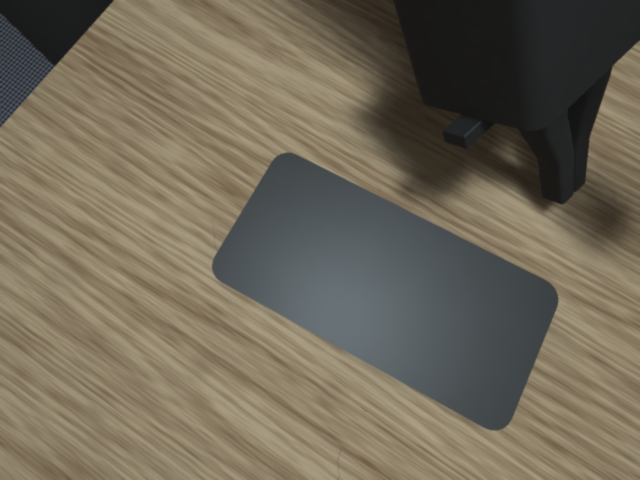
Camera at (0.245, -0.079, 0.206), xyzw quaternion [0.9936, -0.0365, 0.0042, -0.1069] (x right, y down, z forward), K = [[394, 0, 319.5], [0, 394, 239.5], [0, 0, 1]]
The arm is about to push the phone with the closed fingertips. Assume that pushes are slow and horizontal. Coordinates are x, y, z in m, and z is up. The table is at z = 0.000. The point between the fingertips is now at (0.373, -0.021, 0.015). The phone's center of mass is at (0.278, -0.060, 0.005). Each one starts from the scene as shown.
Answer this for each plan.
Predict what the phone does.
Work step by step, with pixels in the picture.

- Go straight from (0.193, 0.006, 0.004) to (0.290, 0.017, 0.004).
Center of mass: (382, 282)
Path: (213, 172) to (388, 142)
Looking along the push, its line passes 0.075 m left of the center of mass.
Pushing on the left turns it clockwise.
Answer: It slides, and turns clockwise by about 35° (seen from above).

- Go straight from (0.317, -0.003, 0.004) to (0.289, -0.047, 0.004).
Center of mass: (382, 282)
Path: (441, 172) to (399, 255)
Looking along the push, its line passes 0.002 m left of the center of mass.
That leaves almost no lever to turn it.
Answer: It slides along with almost no turn.

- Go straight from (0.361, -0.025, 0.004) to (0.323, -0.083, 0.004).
Center of mass: (382, 282)
Path: (529, 204) to (477, 322)
Looking along the push, its line passes 0.051 m left of the center of mass.
Pushing on the left turns it clockwise.
Answer: It slides, and turns clockwise by about 20° (seen from above).

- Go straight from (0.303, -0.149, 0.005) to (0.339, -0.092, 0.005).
Center of mass: (382, 282)
Path: (455, 468) to (510, 337)
Looking along the push, its line passes 0.068 m right of the center of mass.
Pushing on the right turns it counterclockwise.
Answer: It slides, and turns counterclockwise by about 30° (seen from above).

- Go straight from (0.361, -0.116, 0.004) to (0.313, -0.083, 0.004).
Center of mass: (382, 282)
Path: (565, 384) to (456, 323)
The line of the push goes through the center of mass.
That leaves almost no lever to turn it.
Answer: It slides along with almost no turn.

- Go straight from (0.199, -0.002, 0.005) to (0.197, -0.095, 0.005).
Center of mass: (382, 282)
Path: (224, 185) to (224, 366)
Looking along the push, its line passes 0.080 m right of the center of mass.
Pushing on the right turns it counterclockwise.
Answer: It slides, and turns counterclockwise by about 25° (seen from above).

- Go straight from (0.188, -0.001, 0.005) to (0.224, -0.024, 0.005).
Center of mass: (382, 282)
Path: (204, 184) to (273, 221)
Looking along the push, its line passes 0.002 m left of the center of mass.
That leaves almost no lever to turn it.
Answer: It slides along with almost no turn.

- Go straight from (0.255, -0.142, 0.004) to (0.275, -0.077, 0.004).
Center of mass: (382, 282)
Path: (352, 461) to (379, 316)
Looking along the push, its line passes 0.002 m right of the center of mass.
That leaves almost no lever to turn it.
Answer: It slides along with almost no turn.
